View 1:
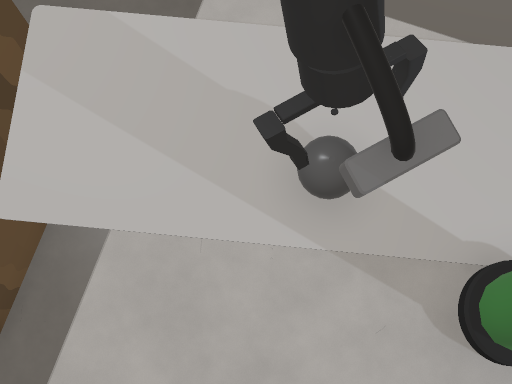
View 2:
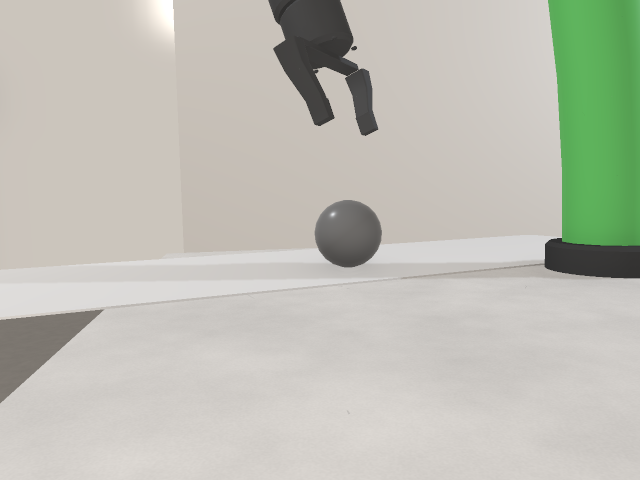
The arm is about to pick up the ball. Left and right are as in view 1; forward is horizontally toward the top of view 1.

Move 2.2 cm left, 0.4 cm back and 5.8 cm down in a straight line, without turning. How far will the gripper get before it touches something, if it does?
All the way
